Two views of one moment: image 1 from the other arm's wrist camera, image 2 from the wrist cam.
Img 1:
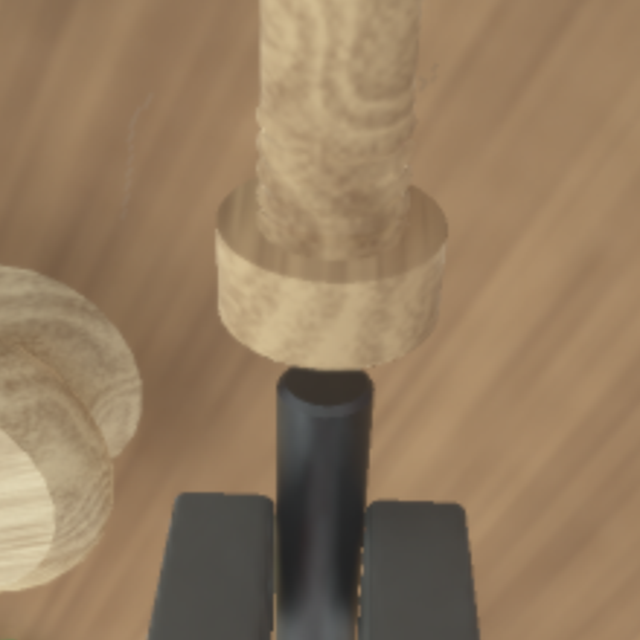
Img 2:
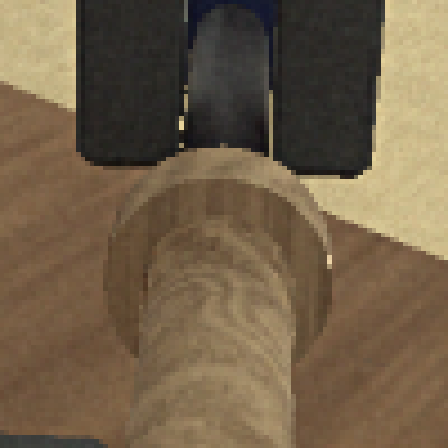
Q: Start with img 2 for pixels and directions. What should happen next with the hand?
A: It's lined up and straight, so push it straight on.
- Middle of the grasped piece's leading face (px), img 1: (329, 307)
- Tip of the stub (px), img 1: (326, 381)
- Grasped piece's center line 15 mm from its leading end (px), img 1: (336, 136)
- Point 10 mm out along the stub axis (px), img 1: (330, 281)
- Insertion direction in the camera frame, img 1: [-0.05, 0.74, 0.67]
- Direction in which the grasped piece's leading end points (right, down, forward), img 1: [-0.05, 0.74, 0.67]
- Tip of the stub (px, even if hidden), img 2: (221, 219)
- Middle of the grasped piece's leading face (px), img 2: (219, 250)
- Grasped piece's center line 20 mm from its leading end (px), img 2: (215, 349)
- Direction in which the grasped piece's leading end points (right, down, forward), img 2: [0.00, -0.45, 0.89]
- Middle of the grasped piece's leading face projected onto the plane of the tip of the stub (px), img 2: (221, 218)
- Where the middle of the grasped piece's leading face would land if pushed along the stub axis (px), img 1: (325, 381)
